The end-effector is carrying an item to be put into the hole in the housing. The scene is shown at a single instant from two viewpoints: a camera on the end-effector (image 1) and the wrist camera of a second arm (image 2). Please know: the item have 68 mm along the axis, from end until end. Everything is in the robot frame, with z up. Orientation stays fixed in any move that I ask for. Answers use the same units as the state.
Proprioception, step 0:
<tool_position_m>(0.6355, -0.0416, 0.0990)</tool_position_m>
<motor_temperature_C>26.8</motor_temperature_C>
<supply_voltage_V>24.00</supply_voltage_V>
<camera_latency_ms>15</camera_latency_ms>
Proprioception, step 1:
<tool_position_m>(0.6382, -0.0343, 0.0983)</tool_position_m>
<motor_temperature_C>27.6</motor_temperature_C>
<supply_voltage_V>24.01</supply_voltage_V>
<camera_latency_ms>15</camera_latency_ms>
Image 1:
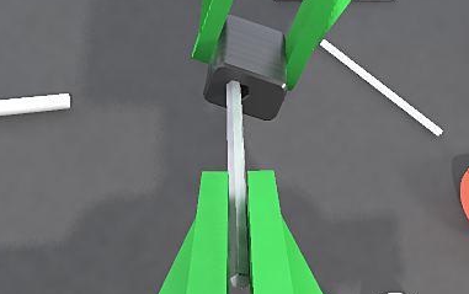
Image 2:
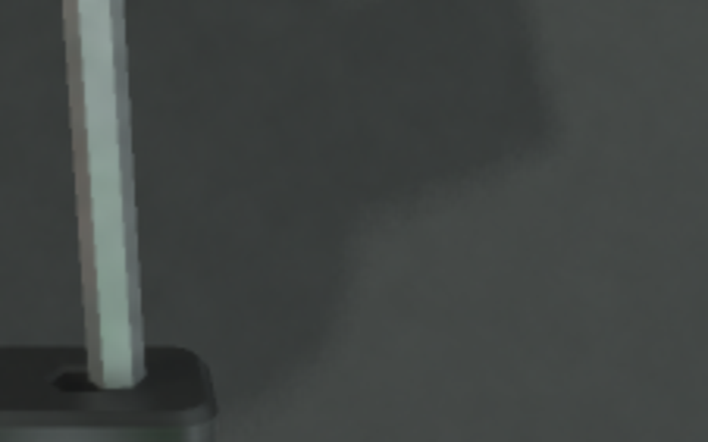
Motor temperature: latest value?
27.6 C
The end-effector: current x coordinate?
0.6382 m
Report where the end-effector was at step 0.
(0.6355, -0.0416, 0.0990)
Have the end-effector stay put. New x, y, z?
(0.6382, -0.0343, 0.0983)
